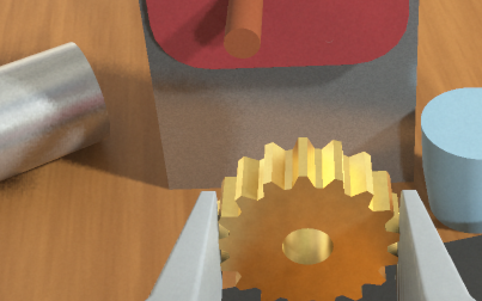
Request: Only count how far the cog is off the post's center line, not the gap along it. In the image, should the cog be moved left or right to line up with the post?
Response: Left

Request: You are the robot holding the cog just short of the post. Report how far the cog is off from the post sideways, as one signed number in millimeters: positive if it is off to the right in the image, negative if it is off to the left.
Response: +11.9 mm

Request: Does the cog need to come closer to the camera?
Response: No.

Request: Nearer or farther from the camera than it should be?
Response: nearer
